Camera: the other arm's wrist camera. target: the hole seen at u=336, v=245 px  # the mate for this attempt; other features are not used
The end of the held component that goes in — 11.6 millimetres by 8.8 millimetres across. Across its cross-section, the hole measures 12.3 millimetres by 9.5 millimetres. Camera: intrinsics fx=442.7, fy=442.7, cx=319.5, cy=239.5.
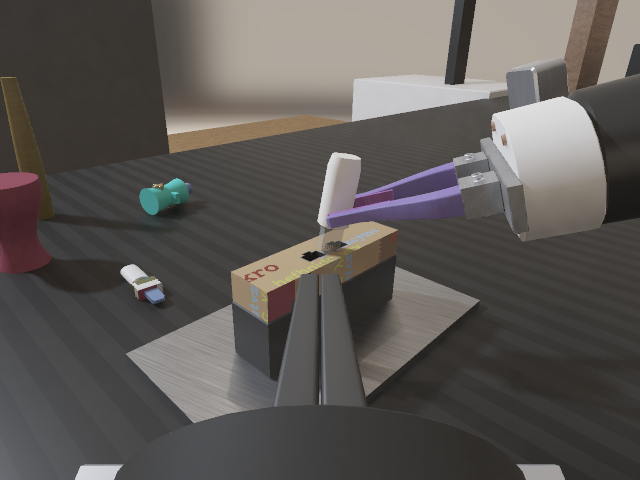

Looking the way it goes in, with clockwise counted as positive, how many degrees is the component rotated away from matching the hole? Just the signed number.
+28
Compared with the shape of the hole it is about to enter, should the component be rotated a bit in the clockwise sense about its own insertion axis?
No
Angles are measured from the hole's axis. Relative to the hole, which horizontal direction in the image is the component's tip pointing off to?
Left
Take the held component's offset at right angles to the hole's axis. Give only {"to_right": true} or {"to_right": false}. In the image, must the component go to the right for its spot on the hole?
{"to_right": true}
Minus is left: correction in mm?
4.6 mm
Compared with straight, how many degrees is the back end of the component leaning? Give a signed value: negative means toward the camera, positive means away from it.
+2°
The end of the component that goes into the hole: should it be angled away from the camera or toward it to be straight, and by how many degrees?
Away from the camera, 2°
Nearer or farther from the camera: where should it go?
farther
